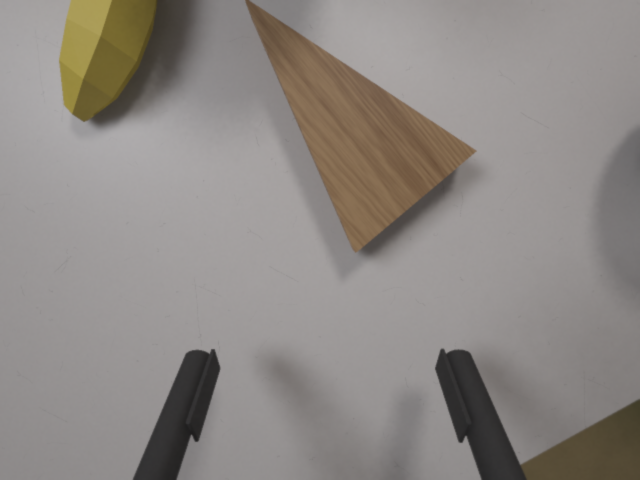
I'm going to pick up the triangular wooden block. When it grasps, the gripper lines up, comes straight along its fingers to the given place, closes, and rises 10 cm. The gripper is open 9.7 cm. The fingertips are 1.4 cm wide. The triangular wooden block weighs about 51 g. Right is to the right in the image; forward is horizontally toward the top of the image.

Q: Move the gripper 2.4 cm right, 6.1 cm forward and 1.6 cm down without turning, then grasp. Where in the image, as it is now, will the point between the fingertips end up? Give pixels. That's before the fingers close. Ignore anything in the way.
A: [378, 219]

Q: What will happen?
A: It slips out of the fingers as they lift.
